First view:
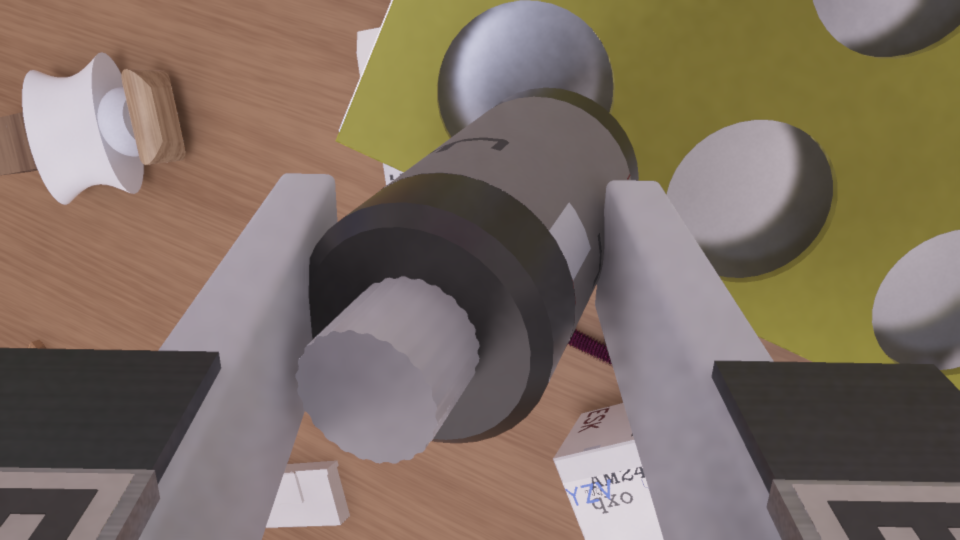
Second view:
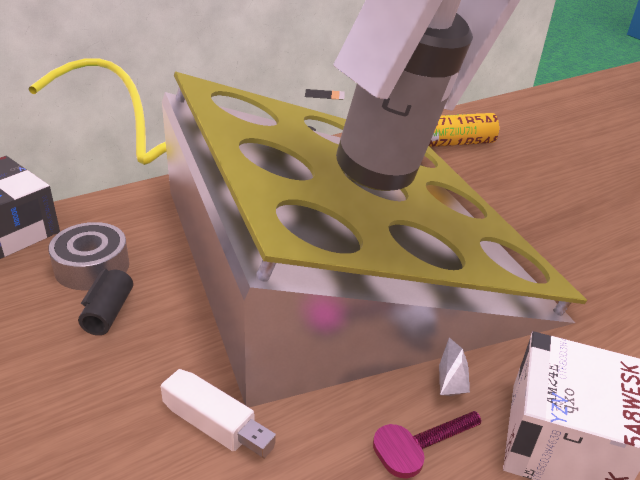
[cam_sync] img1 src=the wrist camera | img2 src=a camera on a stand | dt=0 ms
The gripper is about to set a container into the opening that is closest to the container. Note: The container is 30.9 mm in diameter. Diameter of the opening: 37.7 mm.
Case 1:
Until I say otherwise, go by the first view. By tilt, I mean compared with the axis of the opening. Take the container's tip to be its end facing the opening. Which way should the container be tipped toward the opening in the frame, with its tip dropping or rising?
dropping
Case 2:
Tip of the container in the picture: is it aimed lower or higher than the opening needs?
higher
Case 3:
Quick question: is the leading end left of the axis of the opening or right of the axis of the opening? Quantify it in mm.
4.3 mm right
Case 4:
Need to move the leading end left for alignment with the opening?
yes
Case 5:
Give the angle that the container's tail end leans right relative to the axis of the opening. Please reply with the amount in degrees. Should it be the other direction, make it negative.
-18
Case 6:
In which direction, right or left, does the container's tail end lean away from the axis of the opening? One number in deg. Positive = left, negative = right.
18
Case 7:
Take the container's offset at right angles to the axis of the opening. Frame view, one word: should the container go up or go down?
up
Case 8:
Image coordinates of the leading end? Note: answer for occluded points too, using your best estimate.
(552, 172)
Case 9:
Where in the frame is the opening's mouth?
(525, 94)
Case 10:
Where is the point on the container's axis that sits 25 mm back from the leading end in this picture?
(510, 223)
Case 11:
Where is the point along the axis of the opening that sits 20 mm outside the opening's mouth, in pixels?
(527, 113)
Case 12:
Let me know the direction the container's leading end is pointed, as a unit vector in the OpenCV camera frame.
[0.33, -0.41, 0.85]
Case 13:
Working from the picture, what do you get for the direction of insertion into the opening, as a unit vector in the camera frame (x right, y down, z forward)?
[0.03, -0.39, 0.92]
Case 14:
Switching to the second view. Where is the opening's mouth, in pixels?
(320, 225)
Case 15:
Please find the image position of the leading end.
(374, 167)
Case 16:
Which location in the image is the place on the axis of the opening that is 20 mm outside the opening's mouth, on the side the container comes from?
(340, 182)
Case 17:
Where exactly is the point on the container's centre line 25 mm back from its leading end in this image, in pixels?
(394, 112)
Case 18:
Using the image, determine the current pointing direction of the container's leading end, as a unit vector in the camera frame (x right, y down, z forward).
[-0.22, 0.70, 0.67]
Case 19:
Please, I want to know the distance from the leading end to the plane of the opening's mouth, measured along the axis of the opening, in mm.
31.7
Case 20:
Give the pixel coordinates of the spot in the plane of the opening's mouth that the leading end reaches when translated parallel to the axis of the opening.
(340, 235)
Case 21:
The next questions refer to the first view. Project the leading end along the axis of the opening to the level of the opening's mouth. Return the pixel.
(544, 132)
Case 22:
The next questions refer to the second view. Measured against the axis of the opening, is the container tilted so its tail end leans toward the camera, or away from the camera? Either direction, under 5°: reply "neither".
toward
